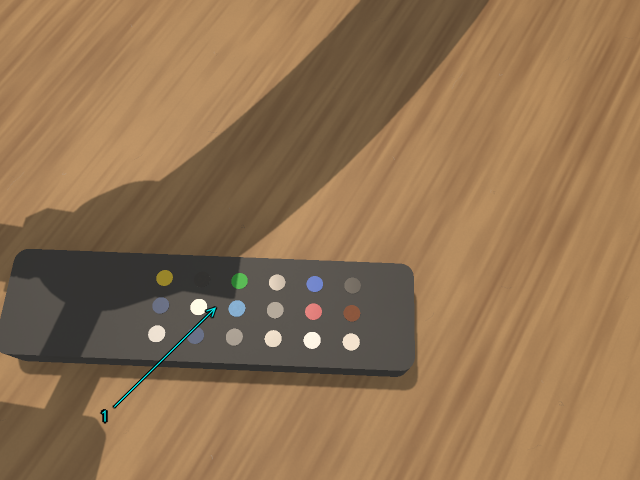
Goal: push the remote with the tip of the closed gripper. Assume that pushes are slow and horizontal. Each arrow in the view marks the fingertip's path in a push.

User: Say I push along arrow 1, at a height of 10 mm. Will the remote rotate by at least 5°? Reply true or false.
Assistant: true
